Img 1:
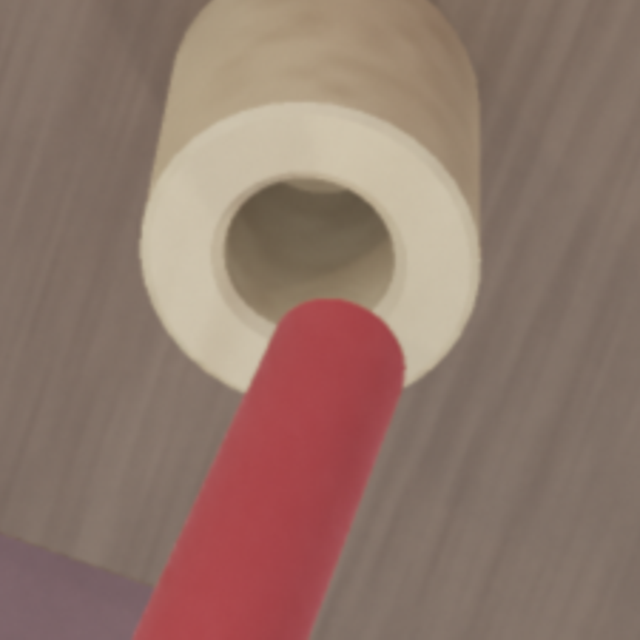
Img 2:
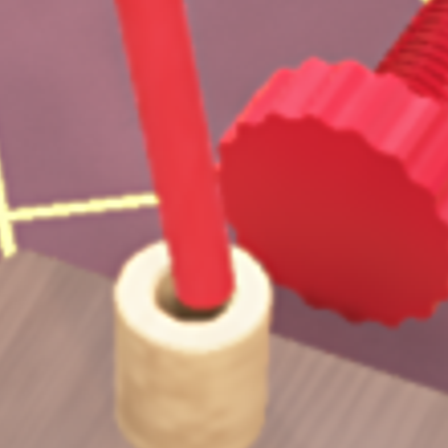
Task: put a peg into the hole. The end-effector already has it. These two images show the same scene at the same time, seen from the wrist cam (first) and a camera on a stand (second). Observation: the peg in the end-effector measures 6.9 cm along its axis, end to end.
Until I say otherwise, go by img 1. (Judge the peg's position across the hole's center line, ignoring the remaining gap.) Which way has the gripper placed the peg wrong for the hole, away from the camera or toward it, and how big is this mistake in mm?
Away from the camera, 2.6 mm.
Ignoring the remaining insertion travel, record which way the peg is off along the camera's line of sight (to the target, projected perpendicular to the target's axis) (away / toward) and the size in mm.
Away, 2.6 mm
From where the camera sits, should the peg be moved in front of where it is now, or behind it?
in front
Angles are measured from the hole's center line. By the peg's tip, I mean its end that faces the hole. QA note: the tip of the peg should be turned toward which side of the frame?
Left
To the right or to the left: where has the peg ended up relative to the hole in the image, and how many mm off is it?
To the right, 1.6 mm
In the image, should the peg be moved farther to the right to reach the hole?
No
